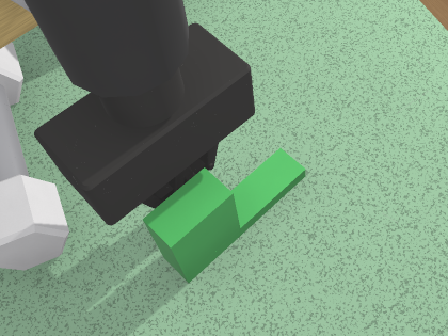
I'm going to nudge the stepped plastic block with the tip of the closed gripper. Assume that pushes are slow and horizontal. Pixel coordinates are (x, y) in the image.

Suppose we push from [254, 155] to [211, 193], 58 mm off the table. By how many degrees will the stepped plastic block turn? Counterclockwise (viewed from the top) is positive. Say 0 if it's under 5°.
0
